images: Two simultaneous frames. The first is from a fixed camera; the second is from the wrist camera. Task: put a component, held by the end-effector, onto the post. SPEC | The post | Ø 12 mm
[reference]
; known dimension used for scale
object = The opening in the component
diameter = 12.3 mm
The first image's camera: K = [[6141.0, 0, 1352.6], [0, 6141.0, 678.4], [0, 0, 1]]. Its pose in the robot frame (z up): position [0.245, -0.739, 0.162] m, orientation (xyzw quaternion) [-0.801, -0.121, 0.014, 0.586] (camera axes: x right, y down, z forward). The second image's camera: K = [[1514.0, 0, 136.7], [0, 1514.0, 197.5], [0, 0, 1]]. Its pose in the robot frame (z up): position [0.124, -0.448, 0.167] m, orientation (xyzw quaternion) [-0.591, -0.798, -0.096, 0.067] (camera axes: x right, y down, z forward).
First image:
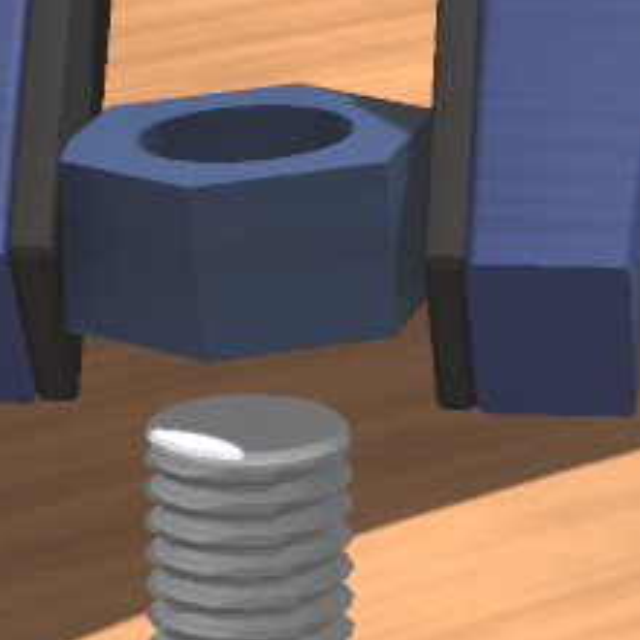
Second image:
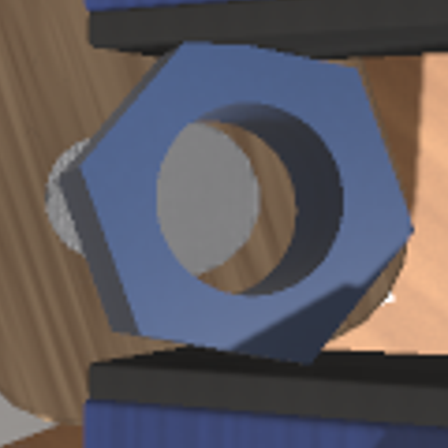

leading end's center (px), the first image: x=259, y=306
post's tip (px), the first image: x=247, y=423
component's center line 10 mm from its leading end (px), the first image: x=245, y=136
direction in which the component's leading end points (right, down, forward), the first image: [0.02, 0.94, 0.35]
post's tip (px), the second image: x=184, y=197
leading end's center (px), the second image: x=211, y=208
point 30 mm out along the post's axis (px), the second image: x=308, y=197
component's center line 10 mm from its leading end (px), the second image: x=250, y=199
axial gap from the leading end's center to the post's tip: 6.9 mm
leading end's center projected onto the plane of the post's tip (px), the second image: x=188, y=208
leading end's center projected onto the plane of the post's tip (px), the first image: x=261, y=421

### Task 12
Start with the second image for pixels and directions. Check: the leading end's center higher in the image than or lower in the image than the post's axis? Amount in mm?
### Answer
0.8 mm lower

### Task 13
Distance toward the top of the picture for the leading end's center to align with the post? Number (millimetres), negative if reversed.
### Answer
0.8

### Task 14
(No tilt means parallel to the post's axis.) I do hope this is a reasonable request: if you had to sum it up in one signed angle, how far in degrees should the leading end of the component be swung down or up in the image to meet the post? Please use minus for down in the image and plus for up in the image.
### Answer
+4°

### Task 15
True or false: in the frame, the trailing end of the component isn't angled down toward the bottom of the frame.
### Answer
True
